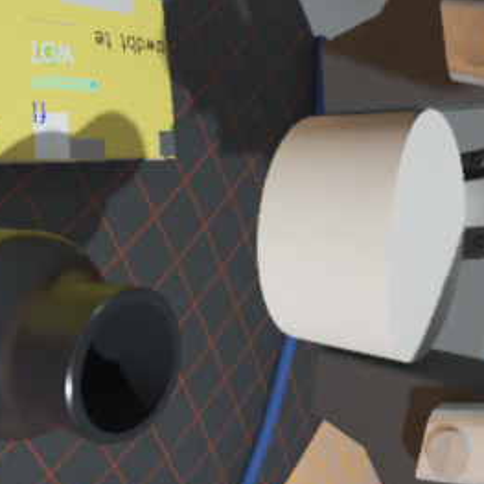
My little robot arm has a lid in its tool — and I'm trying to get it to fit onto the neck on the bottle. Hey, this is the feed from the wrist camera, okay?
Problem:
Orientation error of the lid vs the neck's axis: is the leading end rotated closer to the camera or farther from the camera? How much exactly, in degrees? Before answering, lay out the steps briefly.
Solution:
If it were straight, the lid would be seen about 64° from end-on
It's seen about 60° from end-on
Its tail end leans 64 - 60 = 4° closer to the camera, so its leading end points farther from the camera
Final answer: farther, 4°

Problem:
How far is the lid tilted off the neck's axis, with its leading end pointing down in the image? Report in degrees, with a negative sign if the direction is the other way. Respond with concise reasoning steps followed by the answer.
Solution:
Leading end at [315, 227]
10 mm back along its center line: [394, 233]
If it were straight, that would be at [396, 229]
The difference has a component of 5.6 px down in the image
At about 9.93 px/mm, that's 5.6 / 9.93 = 0.6 mm
Its tail end leans asin(0.6 / 10) = 3° that way, so its leading end points up in the image
Final answer: -3

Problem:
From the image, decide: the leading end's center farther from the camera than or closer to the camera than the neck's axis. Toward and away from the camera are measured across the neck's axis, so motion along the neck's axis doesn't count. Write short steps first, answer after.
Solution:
Leading end at [315, 227], neck at [131, 369]
Gap along the axis ≈ 17.2 mm
Pushed straight on, it lands at [198, 224]
Its miss has a component of 43.3 px farther from the camera
Scale that way ≈ 5.06 px/mm
Offset = 43.3 / 5.06 = 8.6 mm
Final answer: farther

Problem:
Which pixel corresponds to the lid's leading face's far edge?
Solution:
[358, 242]

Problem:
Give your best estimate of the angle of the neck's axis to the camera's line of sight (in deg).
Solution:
49°
